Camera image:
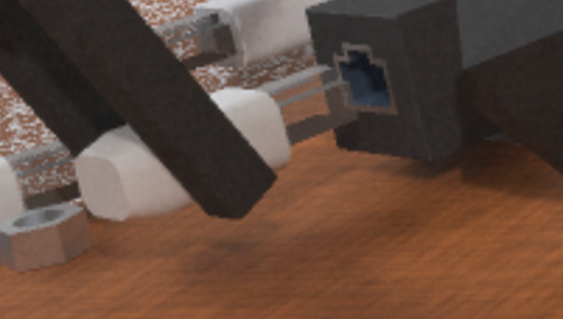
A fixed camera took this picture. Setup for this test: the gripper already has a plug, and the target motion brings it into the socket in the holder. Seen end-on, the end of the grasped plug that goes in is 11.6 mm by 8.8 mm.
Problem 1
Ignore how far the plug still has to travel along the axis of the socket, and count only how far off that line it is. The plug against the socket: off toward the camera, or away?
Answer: away

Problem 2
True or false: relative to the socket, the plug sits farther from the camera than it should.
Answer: True
